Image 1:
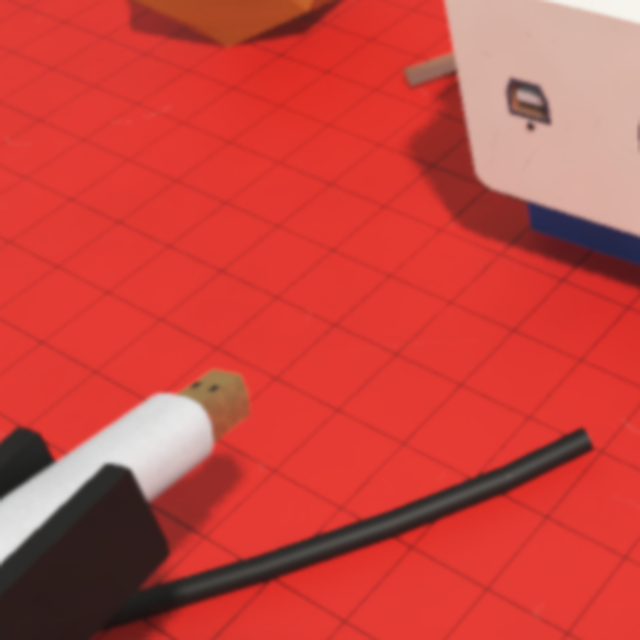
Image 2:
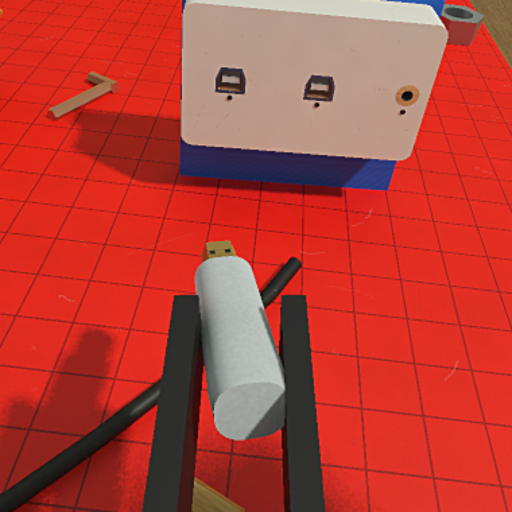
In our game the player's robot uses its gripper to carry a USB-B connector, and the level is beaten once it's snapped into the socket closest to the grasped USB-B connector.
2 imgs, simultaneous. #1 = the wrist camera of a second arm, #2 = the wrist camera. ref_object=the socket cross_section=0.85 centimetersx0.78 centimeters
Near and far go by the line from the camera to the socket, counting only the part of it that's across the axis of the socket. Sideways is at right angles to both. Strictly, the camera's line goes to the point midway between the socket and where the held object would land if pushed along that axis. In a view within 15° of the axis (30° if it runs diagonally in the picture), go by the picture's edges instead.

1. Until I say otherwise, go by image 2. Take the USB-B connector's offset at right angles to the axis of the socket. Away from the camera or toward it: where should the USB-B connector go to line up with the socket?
Away from it

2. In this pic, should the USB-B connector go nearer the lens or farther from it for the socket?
Farther

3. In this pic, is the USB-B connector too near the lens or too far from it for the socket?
Too near

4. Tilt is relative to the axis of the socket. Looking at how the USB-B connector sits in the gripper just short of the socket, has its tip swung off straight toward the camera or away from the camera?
Its tip has swung 19° away from the camera.

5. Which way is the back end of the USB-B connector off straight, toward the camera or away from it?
Toward the camera, by 19°.

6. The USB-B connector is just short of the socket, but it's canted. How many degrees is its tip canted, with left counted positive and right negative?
+7°
